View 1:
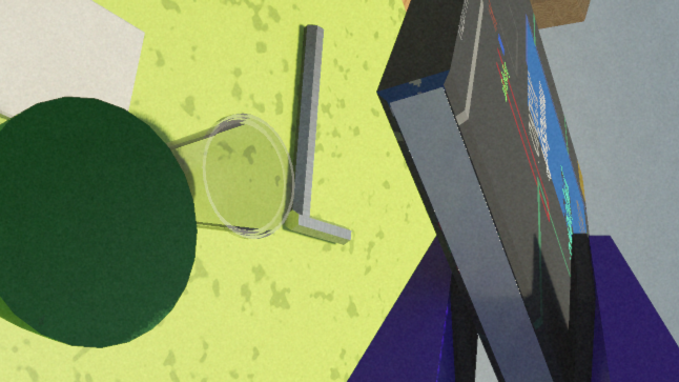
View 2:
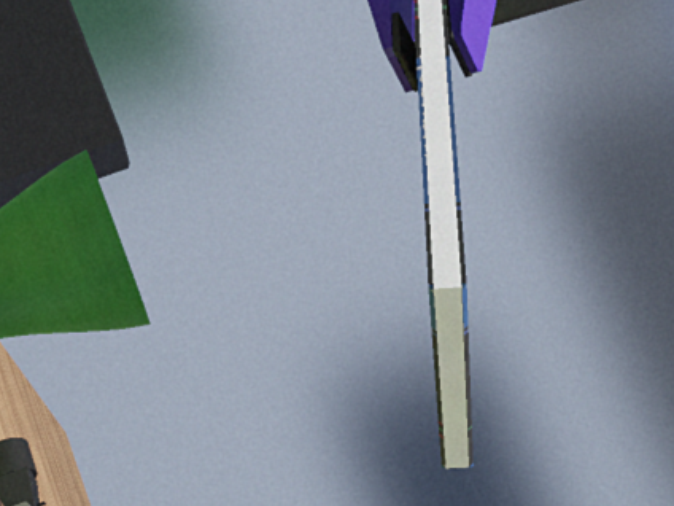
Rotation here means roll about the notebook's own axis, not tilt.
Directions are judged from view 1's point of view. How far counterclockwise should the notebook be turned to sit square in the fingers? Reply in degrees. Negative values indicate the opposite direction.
-17
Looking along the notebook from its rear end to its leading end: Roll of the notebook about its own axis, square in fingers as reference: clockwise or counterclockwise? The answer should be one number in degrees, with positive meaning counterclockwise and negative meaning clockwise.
+17
